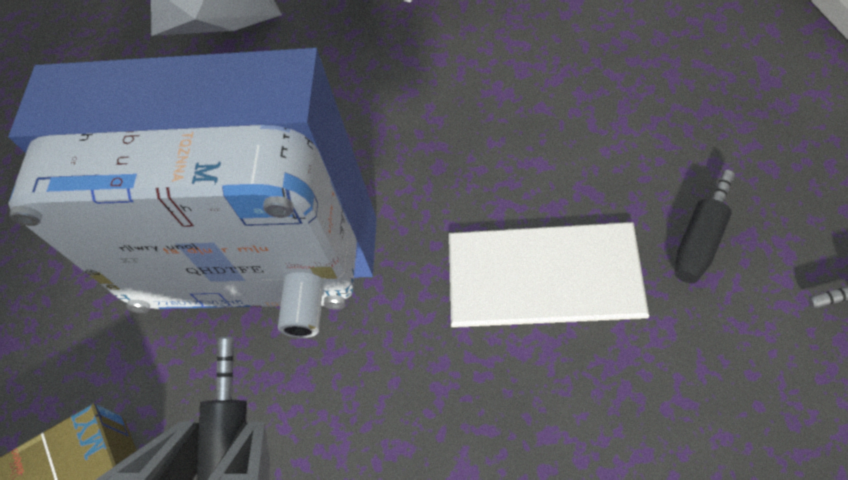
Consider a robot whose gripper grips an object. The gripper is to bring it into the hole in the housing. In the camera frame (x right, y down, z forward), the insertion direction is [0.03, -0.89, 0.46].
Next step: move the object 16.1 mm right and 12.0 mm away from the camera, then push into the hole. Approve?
No. Tilt the object's tail end 6° left and 19° towards the camera, pivoting on its tip. Then make that move, and guide it straight in.
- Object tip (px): (226, 336)
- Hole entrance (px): (298, 331)
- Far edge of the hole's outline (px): (297, 333)
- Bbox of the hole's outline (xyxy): [289, 328, 306, 334]
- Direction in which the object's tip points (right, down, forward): [0.00, -0.99, 0.14]
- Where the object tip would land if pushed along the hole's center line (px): (231, 305)
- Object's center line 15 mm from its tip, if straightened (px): (214, 404)
